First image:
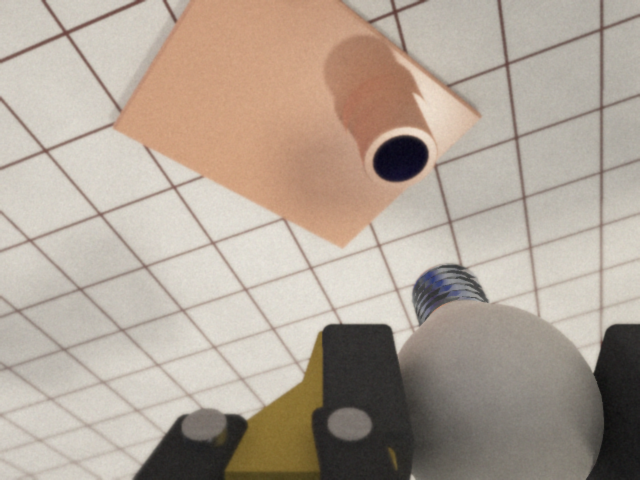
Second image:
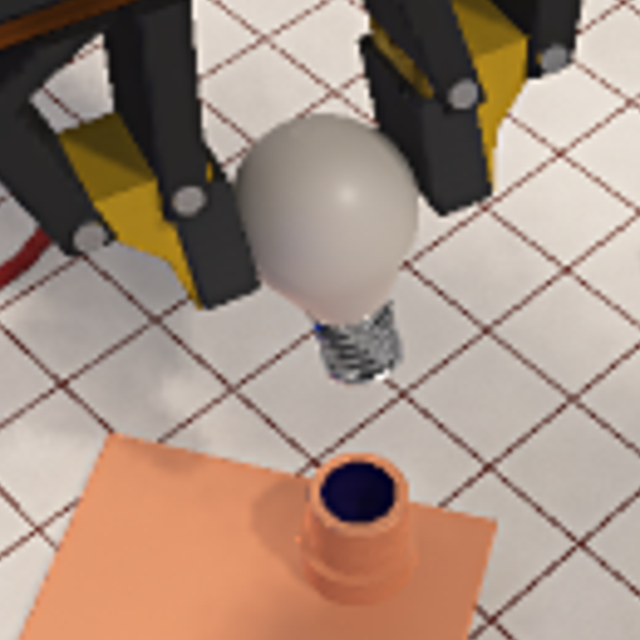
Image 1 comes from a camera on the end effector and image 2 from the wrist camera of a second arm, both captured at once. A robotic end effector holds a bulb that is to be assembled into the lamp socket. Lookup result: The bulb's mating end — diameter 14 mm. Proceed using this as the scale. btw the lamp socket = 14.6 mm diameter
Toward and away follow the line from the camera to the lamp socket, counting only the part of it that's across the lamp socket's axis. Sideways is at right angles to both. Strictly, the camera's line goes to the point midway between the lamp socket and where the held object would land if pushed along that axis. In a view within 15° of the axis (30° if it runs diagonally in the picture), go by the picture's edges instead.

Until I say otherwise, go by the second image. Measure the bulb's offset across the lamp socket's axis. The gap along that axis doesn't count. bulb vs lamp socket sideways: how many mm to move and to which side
0.7 mm, left
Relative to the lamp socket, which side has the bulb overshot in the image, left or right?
Right
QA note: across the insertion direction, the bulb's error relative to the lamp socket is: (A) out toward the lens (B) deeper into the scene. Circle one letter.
A
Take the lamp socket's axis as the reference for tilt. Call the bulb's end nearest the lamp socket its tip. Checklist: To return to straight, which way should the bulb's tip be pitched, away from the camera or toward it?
The tip should be pitched 13° away from the camera.
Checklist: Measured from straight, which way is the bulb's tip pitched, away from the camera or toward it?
The tip is pitched 13° toward the camera.
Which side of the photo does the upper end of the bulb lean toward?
The left.
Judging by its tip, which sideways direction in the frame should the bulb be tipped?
Left
